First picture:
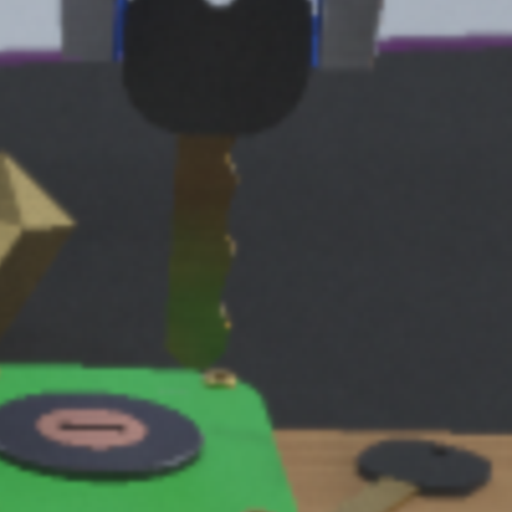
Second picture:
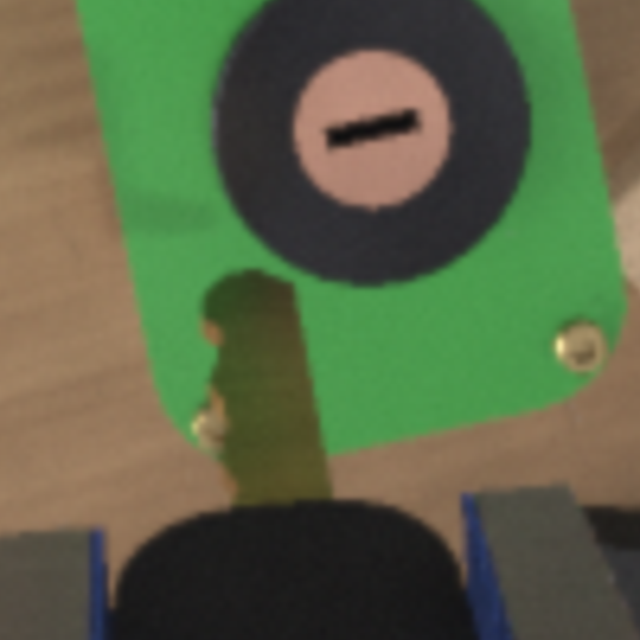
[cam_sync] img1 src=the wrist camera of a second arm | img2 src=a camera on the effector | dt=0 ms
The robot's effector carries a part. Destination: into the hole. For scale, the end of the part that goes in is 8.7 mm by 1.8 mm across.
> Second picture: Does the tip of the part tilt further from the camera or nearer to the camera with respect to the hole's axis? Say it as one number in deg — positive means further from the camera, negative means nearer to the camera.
-1
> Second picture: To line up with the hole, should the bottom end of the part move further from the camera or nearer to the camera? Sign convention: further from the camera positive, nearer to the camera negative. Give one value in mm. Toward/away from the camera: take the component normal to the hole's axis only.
-8.2
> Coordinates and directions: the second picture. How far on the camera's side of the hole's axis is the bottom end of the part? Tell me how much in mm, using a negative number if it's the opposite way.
-8.2
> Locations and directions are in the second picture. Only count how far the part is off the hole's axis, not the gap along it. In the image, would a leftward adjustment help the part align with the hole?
No
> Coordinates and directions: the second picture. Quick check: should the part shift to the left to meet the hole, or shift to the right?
It should shift to the right.
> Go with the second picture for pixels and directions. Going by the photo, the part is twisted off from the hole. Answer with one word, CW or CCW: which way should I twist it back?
CCW
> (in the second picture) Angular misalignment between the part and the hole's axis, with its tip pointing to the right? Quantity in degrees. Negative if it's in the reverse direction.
-1
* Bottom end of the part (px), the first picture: [195, 368]
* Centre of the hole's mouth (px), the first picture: [91, 427]
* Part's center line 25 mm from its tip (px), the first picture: [206, 197]
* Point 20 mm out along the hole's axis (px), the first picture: [99, 291]
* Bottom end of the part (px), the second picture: [244, 280]
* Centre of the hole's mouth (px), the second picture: [372, 128]
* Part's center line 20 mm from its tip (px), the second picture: [261, 409]
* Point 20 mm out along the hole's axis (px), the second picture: [402, 232]
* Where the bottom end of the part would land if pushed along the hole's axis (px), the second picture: [240, 245]
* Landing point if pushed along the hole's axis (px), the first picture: [192, 411]
